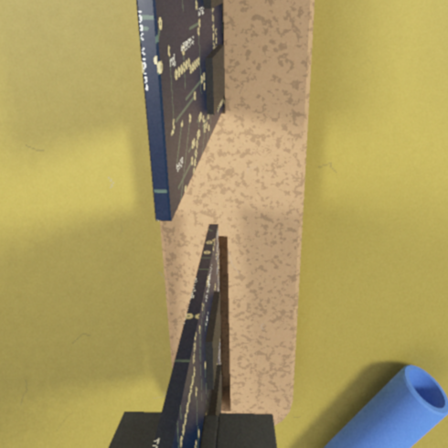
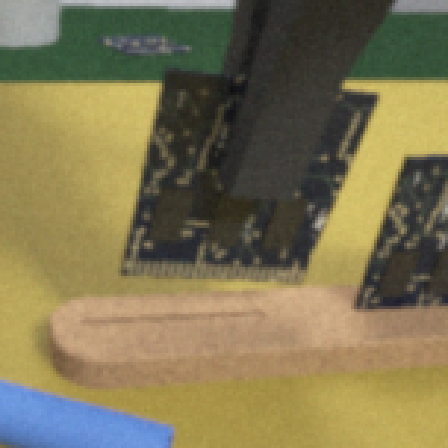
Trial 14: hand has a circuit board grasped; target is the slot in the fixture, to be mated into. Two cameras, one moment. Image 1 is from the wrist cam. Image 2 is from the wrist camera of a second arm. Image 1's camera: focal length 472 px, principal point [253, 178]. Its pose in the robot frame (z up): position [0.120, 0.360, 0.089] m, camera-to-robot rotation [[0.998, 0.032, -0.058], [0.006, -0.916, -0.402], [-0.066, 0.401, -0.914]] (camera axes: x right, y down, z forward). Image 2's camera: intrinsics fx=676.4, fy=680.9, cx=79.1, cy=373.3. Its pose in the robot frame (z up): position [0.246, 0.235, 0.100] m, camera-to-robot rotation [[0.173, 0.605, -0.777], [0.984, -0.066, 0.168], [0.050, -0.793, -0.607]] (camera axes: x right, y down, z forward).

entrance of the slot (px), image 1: [223, 331]
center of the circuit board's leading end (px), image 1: [216, 338]
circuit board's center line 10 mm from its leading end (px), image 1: [210, 375]
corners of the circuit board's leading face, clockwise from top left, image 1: [209, 225], [218, 225], [221, 433], [213, 433]
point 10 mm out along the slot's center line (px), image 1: [217, 367]
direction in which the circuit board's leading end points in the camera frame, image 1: [0.01, -0.31, 0.95]
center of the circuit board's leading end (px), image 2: [212, 278]
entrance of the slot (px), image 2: [174, 317]
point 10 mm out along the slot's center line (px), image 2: [180, 282]
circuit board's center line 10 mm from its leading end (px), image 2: [224, 241]
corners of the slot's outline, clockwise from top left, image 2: [79, 319], [262, 310], [266, 315], [81, 325]
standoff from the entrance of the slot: 10.9 mm
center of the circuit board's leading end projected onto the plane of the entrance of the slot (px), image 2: [205, 316]
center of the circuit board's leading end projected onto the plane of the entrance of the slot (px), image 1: [223, 301]

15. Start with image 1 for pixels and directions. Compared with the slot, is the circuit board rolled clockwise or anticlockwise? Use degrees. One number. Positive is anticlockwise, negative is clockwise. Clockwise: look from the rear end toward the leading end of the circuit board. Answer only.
0

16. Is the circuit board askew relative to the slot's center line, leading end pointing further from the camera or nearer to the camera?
further

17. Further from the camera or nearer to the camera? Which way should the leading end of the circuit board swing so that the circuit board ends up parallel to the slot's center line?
nearer

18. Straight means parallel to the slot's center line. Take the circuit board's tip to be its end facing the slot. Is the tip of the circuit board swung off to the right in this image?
No.

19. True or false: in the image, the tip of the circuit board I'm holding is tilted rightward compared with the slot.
False

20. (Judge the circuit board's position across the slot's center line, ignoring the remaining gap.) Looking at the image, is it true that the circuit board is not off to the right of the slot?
Yes

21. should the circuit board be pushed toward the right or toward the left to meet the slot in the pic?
toward the right

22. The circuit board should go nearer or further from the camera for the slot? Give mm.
Further, 8.1 mm.

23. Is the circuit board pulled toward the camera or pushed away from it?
pulled

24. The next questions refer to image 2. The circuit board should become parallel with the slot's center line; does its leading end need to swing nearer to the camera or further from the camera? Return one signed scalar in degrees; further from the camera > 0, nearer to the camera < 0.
-1

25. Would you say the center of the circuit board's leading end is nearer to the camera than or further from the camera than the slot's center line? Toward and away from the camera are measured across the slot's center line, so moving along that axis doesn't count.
further

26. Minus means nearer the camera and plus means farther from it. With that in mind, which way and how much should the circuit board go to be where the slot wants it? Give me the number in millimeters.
-3.1 mm
